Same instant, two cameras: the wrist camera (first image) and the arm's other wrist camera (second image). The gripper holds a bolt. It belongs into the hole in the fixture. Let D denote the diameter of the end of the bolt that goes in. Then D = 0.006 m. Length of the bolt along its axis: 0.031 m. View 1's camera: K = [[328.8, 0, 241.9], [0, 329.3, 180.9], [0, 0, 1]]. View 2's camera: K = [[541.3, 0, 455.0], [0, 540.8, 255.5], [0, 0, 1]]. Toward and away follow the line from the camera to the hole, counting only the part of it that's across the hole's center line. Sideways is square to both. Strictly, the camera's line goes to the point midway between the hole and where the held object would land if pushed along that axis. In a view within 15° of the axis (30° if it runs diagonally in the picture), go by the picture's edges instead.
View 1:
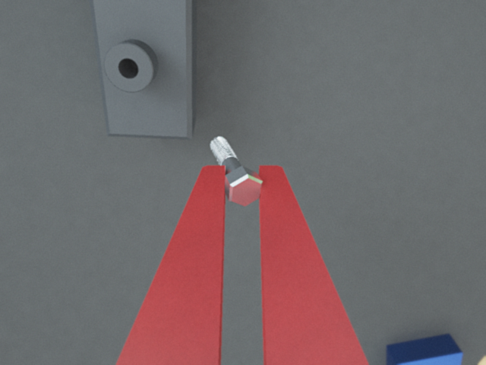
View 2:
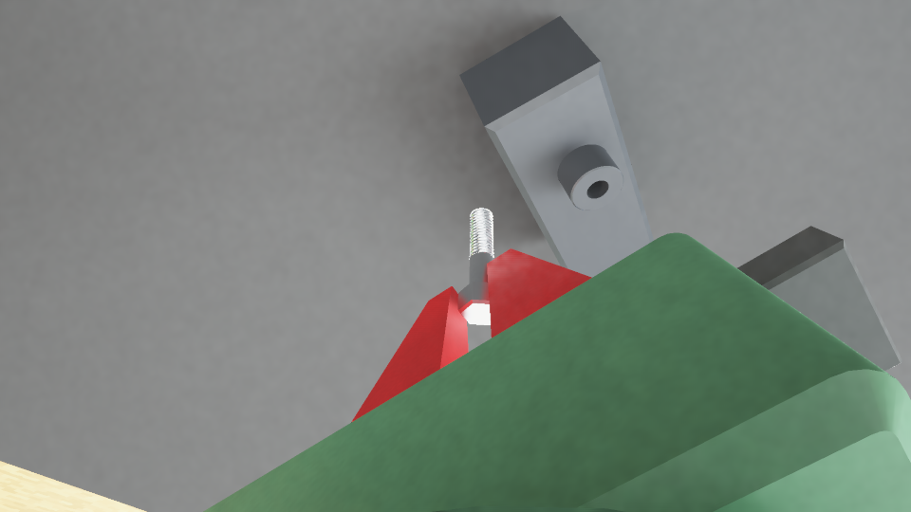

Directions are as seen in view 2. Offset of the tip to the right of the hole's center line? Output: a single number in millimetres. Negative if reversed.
-30.7
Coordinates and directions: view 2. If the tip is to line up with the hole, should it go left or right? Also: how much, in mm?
30.7 mm right
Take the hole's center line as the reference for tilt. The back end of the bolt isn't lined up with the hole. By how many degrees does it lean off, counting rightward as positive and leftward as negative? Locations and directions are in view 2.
-15°
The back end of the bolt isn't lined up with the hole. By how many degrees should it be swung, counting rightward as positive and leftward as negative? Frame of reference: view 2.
+15°
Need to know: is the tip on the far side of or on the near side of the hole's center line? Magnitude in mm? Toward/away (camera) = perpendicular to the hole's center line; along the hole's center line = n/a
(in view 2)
22.3 mm to the near side
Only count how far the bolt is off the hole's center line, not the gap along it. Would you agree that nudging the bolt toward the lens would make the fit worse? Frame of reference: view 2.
Yes
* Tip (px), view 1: [218, 144]
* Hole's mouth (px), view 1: [128, 68]
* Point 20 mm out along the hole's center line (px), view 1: [111, 81]
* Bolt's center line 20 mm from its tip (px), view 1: [235, 172]
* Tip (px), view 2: [481, 215]
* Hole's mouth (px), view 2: [597, 189]
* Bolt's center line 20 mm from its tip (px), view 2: [481, 276]
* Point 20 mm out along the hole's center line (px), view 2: [628, 236]
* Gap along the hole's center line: 9.4 mm
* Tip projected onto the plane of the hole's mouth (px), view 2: [472, 192]
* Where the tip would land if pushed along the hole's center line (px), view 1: [218, 134]
